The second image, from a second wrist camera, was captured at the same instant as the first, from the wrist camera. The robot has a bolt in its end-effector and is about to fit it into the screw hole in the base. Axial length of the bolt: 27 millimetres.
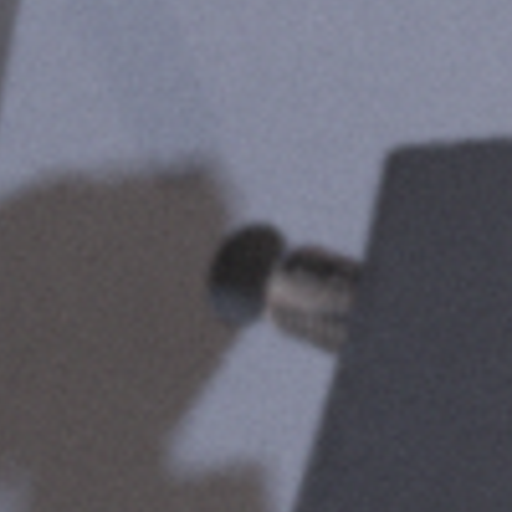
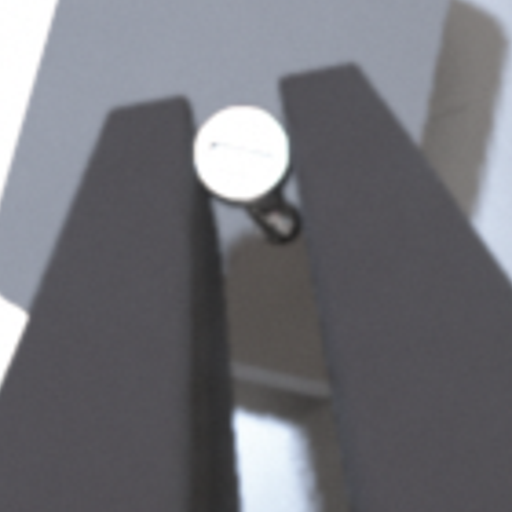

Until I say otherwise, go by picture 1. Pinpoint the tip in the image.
(298,289)
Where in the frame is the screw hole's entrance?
(249,275)
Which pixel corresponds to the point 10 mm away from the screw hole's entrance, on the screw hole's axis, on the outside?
(416,346)
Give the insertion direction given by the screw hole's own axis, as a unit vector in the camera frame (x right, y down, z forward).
[-0.66, -0.25, 0.71]
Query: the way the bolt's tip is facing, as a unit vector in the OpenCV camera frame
[-0.66, -0.22, 0.72]
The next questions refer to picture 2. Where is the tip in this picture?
(272,219)
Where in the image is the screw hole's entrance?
(280,222)
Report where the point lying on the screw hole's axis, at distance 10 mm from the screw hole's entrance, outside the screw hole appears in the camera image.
(274,201)
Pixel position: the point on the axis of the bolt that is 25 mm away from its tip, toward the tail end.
(244,159)
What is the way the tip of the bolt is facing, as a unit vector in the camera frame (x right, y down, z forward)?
[0.19, 0.29, 0.94]
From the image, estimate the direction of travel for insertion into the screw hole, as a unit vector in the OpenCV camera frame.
[0.16, 0.30, 0.94]
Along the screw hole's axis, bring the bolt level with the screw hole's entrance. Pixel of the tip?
(274,226)
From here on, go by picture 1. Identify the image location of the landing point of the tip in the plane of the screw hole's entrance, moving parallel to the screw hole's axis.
(242,265)
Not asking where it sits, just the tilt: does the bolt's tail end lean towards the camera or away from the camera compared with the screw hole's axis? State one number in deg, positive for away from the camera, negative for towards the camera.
-1
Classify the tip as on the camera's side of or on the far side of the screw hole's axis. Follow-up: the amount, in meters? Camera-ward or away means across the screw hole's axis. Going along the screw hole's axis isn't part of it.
Camera's side, 0.0006 m
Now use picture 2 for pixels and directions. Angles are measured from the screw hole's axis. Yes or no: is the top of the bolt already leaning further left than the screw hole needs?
yes
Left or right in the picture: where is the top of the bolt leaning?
Left
